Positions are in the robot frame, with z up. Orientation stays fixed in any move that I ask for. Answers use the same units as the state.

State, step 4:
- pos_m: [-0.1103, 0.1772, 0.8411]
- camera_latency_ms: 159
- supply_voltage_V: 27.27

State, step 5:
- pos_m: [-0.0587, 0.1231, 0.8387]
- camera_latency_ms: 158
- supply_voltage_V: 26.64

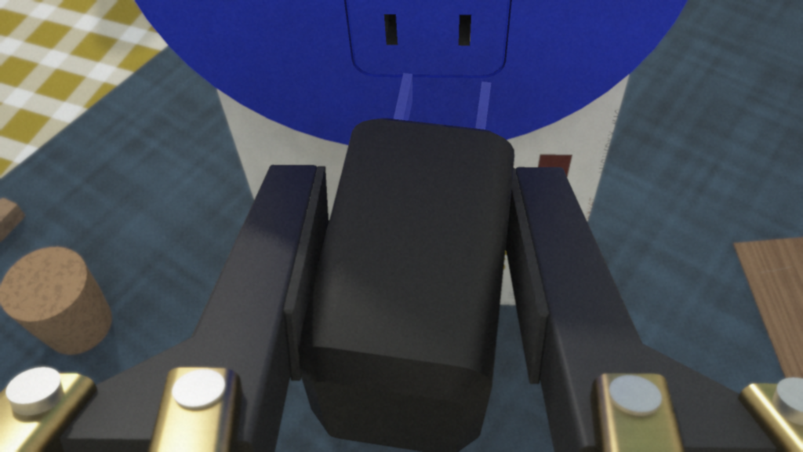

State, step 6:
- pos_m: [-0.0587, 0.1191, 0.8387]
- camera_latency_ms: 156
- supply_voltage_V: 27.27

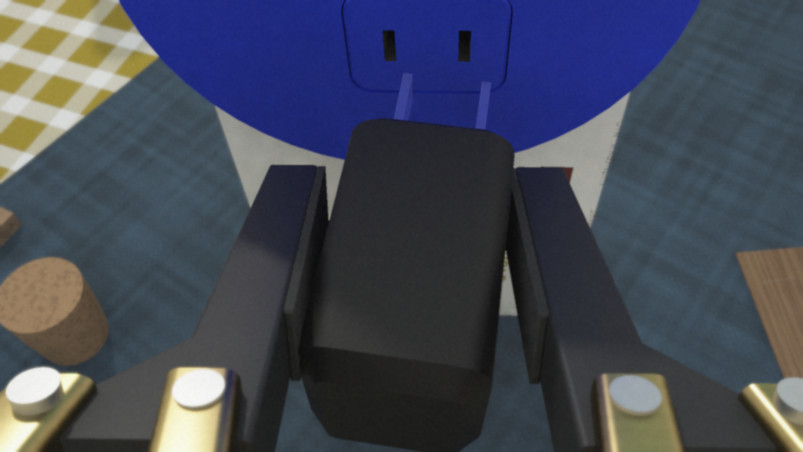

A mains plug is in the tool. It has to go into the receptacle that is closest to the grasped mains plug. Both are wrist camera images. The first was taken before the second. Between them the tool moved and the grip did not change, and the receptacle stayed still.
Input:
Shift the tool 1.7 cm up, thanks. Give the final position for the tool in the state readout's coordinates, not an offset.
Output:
[-0.0587, 0.1191, 0.8557]
